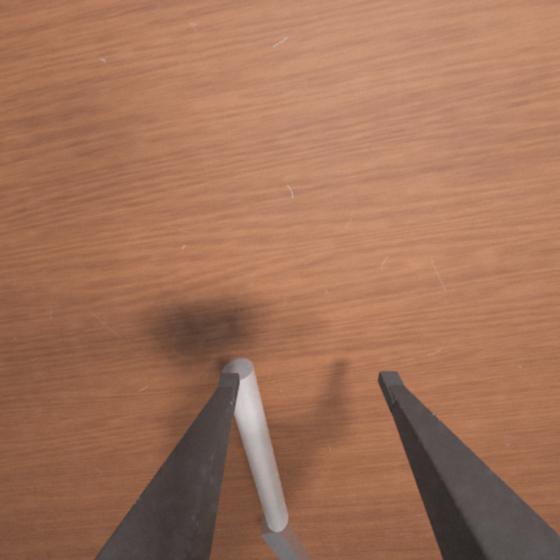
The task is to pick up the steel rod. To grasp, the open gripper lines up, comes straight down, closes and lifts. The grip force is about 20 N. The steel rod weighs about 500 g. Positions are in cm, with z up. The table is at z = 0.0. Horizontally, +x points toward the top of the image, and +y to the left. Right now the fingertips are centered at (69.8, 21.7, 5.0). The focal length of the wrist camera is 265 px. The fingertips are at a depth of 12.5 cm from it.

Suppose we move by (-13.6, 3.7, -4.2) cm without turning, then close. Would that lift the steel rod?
Yes.

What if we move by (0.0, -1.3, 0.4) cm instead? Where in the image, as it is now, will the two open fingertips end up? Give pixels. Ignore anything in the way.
(266, 384) and (409, 383)

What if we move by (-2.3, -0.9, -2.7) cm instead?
(263, 372) and (372, 371)

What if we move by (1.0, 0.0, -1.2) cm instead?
(242, 343) and (373, 341)
